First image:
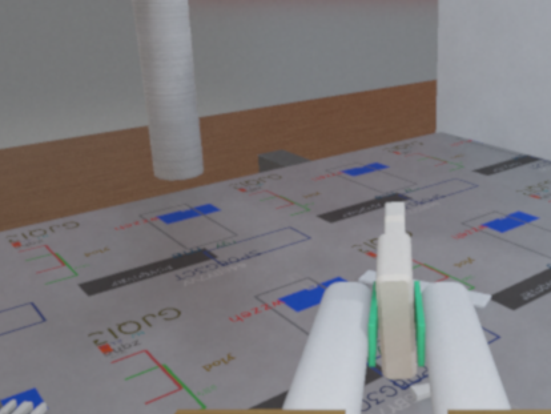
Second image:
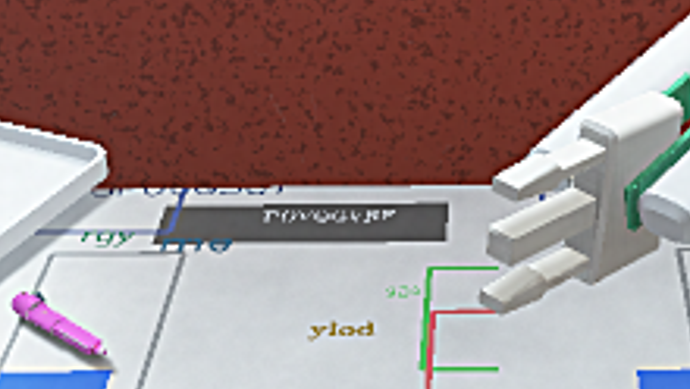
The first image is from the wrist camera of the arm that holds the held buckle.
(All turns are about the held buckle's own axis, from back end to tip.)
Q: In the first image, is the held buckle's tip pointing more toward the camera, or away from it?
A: Away
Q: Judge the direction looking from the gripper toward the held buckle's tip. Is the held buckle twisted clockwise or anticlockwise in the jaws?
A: Anticlockwise
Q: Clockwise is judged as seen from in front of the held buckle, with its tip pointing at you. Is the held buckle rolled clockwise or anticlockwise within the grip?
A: Clockwise
